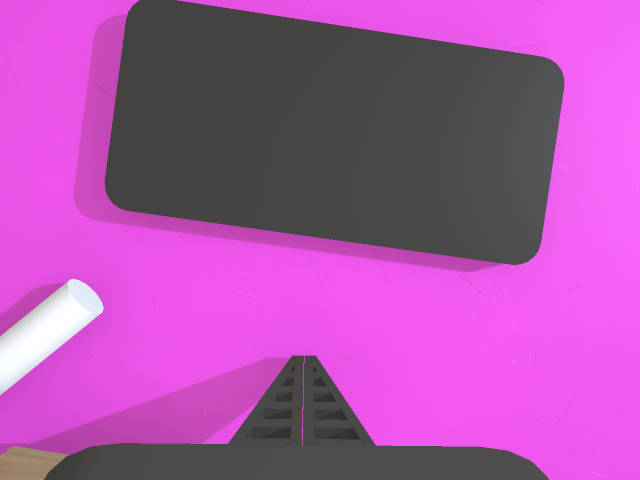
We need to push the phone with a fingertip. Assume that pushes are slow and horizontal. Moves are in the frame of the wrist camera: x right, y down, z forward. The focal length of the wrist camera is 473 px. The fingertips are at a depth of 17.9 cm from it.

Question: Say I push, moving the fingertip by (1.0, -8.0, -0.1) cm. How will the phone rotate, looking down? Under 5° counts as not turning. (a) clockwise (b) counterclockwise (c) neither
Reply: c
